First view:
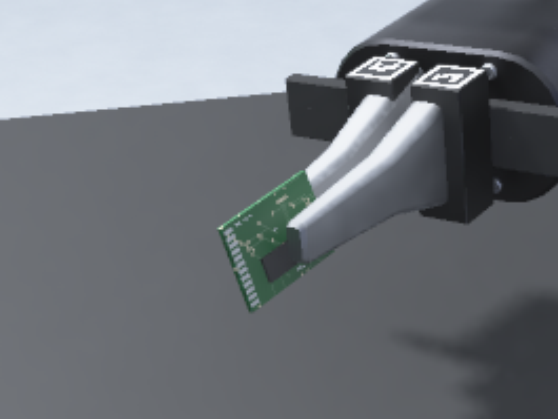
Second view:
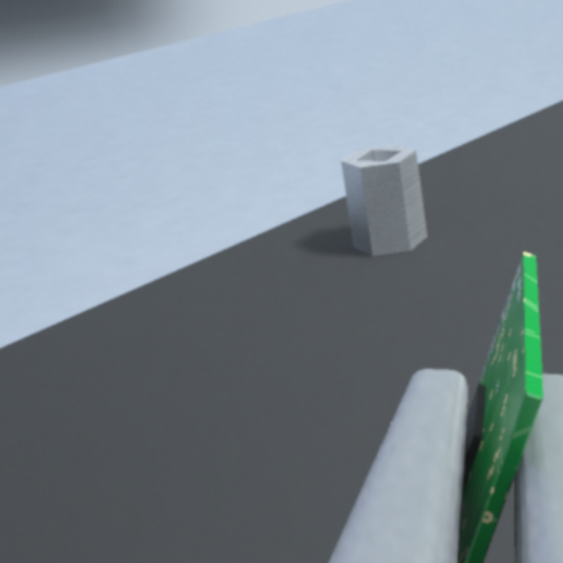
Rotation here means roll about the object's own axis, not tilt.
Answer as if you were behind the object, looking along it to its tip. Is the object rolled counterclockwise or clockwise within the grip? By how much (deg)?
16° clockwise
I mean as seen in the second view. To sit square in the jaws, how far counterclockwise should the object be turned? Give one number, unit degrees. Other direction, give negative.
16
